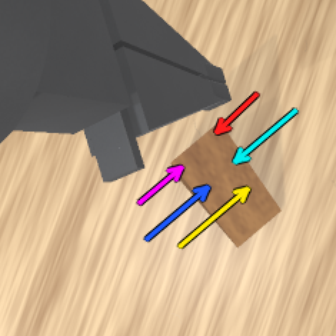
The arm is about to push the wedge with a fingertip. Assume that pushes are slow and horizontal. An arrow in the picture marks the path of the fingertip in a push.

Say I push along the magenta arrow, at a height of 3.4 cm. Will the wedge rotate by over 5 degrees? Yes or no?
Yes
